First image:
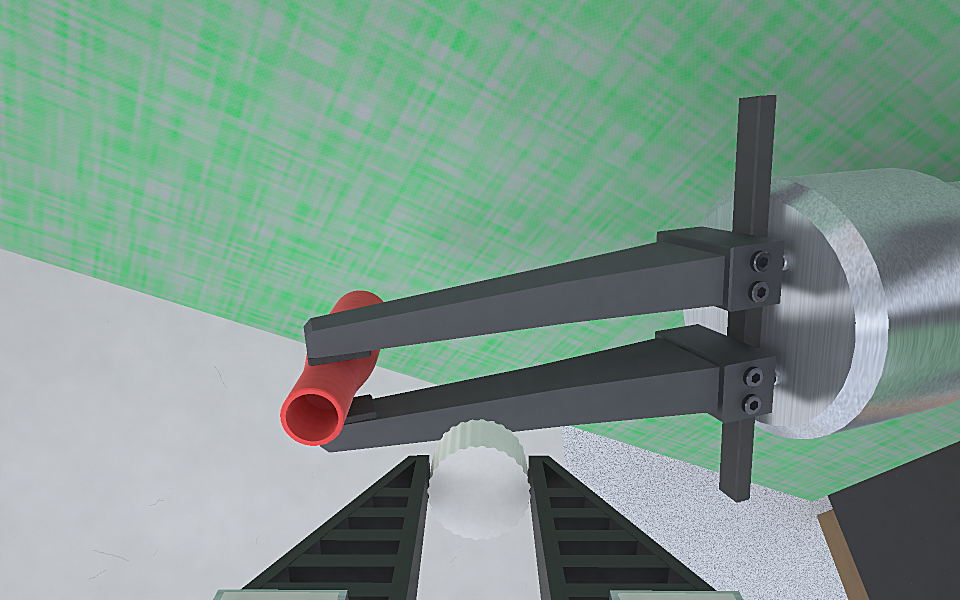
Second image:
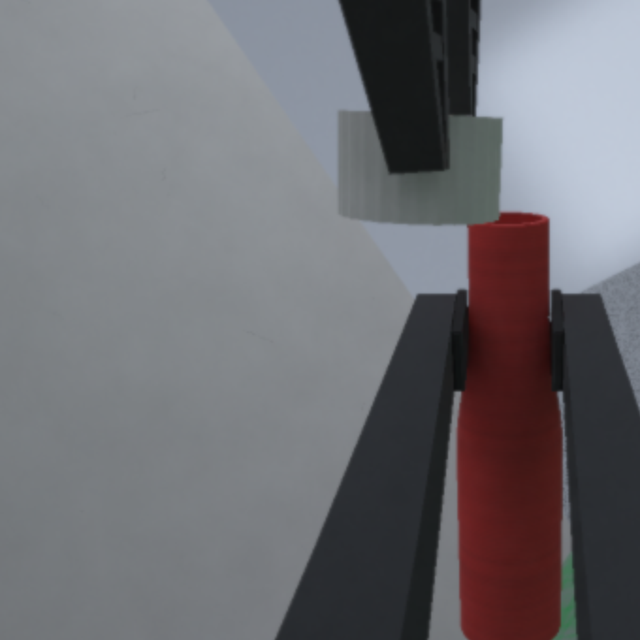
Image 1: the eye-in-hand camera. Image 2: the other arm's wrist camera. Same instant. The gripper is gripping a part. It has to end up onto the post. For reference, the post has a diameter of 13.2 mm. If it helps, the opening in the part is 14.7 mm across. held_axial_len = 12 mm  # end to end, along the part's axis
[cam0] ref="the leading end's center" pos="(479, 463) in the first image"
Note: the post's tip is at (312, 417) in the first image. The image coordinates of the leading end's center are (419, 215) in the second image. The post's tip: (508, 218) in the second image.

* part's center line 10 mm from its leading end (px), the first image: (479, 488)
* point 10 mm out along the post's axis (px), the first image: (300, 441)
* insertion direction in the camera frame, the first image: [-0.06, -0.25, 0.97]
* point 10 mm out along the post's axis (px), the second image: (508, 154)
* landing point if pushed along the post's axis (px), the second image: (421, 264)
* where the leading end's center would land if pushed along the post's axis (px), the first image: (477, 448)
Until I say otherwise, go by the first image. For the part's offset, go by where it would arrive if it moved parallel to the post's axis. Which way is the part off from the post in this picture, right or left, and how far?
Right, 35.5 mm
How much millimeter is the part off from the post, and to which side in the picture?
35.5 mm to the right
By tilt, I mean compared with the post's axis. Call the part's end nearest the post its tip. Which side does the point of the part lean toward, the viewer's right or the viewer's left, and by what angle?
The viewer's right, 3.6°
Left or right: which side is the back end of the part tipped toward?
Left
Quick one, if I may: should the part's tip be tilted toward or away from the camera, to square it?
Toward
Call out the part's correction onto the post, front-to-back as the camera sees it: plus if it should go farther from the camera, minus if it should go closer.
-1.5 mm
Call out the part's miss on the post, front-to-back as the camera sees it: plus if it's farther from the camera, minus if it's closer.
+1.5 mm
